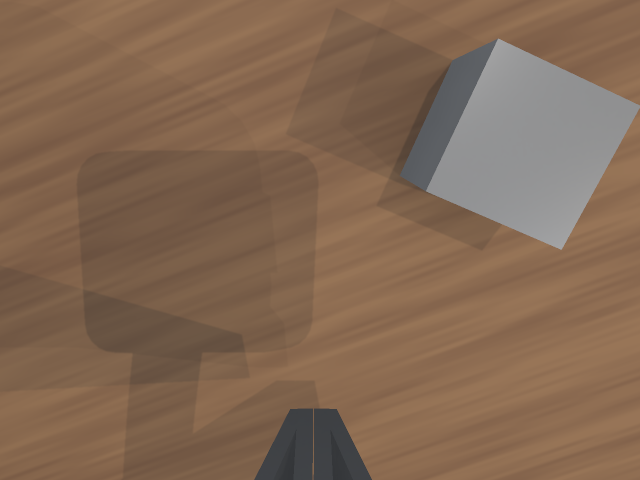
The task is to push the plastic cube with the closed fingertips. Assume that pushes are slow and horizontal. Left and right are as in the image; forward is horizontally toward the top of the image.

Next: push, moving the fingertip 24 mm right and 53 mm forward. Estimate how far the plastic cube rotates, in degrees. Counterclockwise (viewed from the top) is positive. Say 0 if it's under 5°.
-30

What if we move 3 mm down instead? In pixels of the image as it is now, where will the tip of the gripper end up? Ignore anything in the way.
(313, 419)
